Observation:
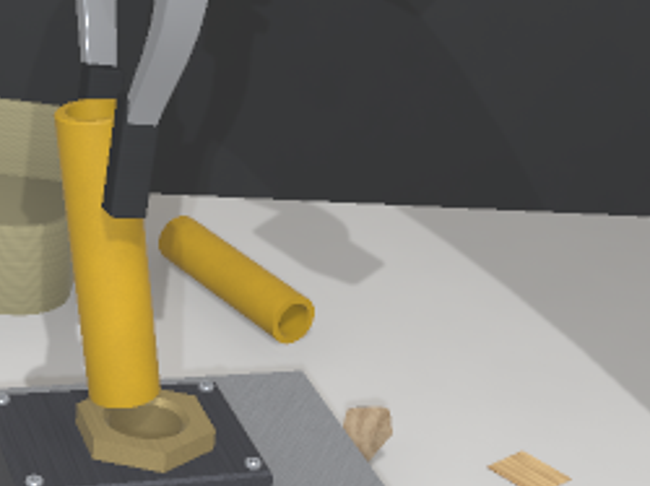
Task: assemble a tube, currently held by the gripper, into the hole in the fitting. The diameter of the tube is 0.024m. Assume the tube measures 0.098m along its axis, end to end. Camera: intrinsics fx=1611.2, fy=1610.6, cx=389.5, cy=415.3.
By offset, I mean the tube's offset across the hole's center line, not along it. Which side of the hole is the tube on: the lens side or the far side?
the far side
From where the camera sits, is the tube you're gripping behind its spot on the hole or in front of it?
Behind
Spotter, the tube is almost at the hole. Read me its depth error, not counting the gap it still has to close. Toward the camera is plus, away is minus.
-12 mm
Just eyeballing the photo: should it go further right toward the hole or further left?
It should go further right.
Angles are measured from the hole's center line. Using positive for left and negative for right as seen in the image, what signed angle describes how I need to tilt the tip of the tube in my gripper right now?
10°
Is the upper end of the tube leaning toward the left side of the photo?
Yes
